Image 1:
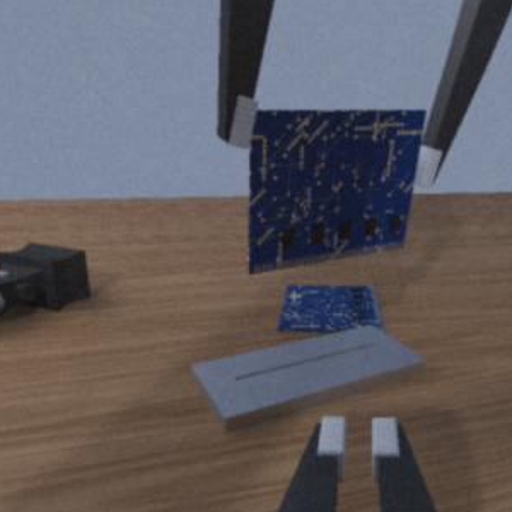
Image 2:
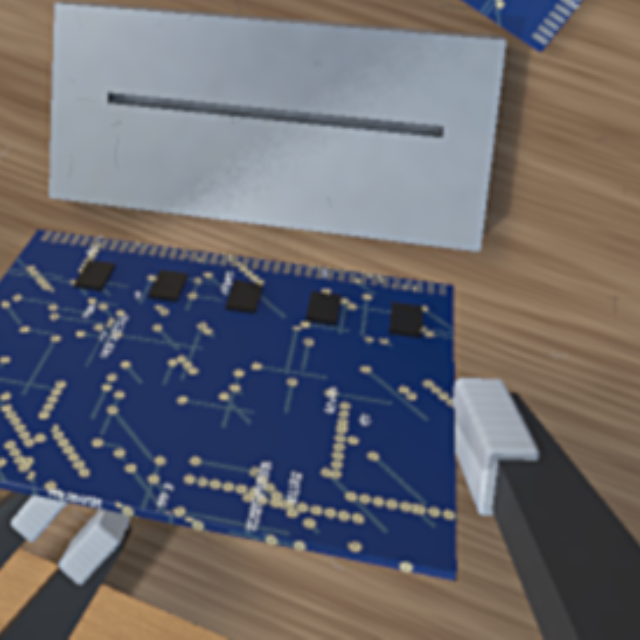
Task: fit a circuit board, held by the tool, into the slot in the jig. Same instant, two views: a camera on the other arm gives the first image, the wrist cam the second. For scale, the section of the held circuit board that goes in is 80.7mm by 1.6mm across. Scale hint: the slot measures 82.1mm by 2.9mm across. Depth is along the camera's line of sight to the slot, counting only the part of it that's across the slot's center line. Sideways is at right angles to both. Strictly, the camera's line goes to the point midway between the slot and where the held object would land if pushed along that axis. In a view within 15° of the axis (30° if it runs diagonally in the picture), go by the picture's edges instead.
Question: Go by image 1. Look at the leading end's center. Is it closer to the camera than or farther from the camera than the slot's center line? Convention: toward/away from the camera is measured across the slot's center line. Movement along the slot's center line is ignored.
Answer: closer

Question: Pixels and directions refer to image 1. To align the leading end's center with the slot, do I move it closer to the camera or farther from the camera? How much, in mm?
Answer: farther, 12.7 mm

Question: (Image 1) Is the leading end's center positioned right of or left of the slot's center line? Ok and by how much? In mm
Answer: right, 8.6 mm

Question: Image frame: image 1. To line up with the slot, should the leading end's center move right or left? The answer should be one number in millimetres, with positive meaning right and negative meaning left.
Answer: -8.6

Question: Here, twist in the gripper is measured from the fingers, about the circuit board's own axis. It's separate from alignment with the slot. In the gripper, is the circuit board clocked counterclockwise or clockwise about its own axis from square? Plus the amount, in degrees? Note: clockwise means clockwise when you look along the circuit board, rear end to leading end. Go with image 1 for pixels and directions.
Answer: 0°

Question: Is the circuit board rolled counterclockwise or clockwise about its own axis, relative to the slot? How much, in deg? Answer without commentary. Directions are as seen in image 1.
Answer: counterclockwise, 1°

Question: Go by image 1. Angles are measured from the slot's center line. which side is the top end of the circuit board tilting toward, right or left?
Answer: right

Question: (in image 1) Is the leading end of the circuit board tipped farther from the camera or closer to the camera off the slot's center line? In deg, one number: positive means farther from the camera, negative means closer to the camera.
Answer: 10

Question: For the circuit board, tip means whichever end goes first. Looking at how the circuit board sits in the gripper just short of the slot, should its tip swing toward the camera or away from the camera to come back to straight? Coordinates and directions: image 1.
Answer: Its tip should swing 10° toward the camera.
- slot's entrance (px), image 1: (312, 359)
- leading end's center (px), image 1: (332, 259)
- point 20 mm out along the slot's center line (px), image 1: (312, 323)
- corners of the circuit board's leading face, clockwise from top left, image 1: (251, 272), (398, 247), (400, 248), (253, 274)
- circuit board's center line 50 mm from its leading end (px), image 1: (343, 150)
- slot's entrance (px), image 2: (269, 114)
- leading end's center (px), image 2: (235, 258)
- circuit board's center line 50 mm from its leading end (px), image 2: (171, 434)
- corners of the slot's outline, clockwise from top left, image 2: (109, 92), (441, 125), (440, 137), (109, 103)
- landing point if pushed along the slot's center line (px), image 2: (270, 175)
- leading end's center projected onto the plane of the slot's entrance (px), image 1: (329, 372)
